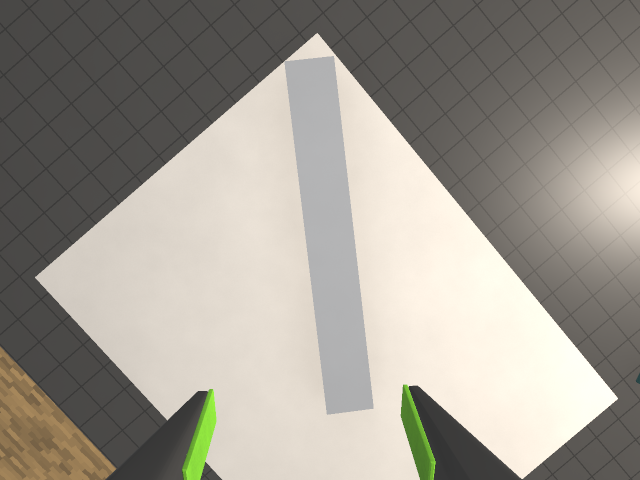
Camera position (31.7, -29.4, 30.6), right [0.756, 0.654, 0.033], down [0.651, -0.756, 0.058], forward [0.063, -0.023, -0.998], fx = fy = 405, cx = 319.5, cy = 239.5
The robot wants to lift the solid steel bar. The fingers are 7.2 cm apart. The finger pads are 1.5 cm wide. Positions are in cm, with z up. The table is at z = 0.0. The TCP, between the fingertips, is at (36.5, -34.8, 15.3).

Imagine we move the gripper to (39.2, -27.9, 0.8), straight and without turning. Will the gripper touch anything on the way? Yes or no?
Yes

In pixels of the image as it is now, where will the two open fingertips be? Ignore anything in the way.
(347, 267) and (444, 266)
